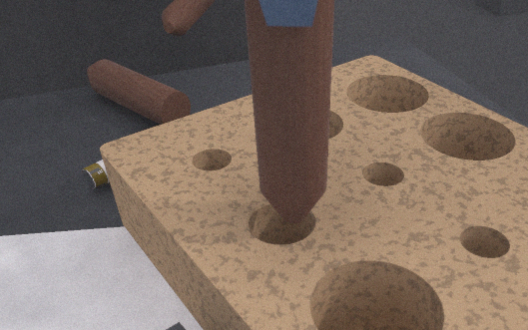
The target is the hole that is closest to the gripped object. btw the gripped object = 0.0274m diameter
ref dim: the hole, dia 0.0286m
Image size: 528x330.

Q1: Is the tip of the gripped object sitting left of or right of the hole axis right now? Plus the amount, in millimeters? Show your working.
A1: Lower end at (293, 215), hole at (281, 221)
Gap along the axis ≈ 3.3 mm
Pushed straight in, it lands at (293, 221)
Its miss has a component of 12.7 px right
Scale that way ≈ 2.3 px/mm
Offset = 12.7 / 2.3 = 5.5 mm
Answer: Right, 5.5 mm
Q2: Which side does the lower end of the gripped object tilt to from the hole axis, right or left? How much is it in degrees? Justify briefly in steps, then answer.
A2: Lower end at (293, 215)
50 mm back along its center line: (291, 108)
If it were straight, that would be at (294, 106)
The difference has a component of 3.0 px left
At about 2.8 px/mm, that's 3.0 / 2.8 = 1.1 mm
Its top leans asin(1.1 / 50) = 1° that way, so its lower end points right
Answer: Right, 1°
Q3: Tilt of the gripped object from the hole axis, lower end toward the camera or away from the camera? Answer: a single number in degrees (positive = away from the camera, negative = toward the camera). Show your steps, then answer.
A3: Lower end at (293, 215)
50 mm back along its center line: (291, 108)
If it were straight, that would be at (294, 106)
The difference has a component of 1.7 px toward the camera
At about 1.35 px/mm, that's 1.7 / 1.35 = 1.3 mm
Its top leans asin(1.3 / 50) = 1° that way, so its lower end points away from the camera
Answer: 1
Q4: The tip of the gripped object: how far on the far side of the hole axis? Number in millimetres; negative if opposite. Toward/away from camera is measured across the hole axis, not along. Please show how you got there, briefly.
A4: Lower end at (293, 215), hole at (281, 221)
Gap along the axis ≈ 3.3 mm
Pushed straight in, it lands at (293, 221)
Its miss has a component of 0.5 px toward the camera
Scale that way ≈ 1.47 px/mm
Offset = 0.5 / 1.47 = 0.3 mm
Answer: -0.3
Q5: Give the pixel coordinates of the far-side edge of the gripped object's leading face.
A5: (293, 208)
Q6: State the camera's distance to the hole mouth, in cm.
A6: 22.0 cm
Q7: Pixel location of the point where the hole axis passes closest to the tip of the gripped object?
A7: (280, 215)
